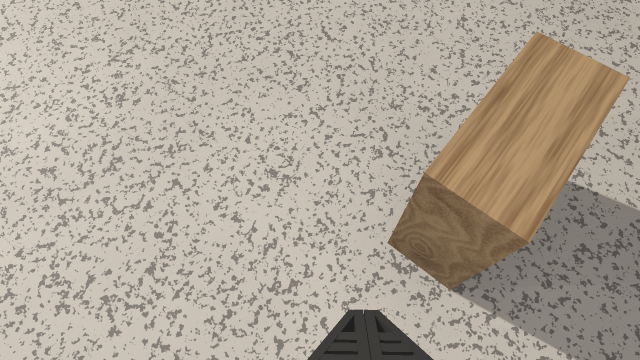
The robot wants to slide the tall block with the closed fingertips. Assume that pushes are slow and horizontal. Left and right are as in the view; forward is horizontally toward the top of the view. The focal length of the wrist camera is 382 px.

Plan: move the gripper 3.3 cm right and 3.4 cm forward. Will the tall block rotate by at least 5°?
No

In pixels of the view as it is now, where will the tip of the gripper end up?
[469, 195]
